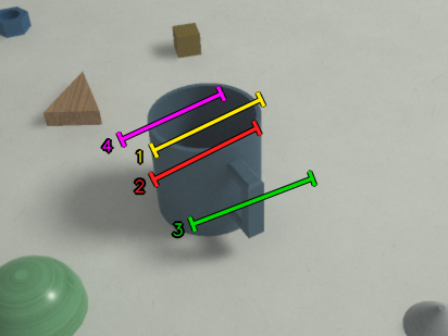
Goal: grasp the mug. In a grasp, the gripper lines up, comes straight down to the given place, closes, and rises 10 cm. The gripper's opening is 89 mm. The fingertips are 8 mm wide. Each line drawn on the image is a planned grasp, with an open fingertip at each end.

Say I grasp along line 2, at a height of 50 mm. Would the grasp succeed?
Yes
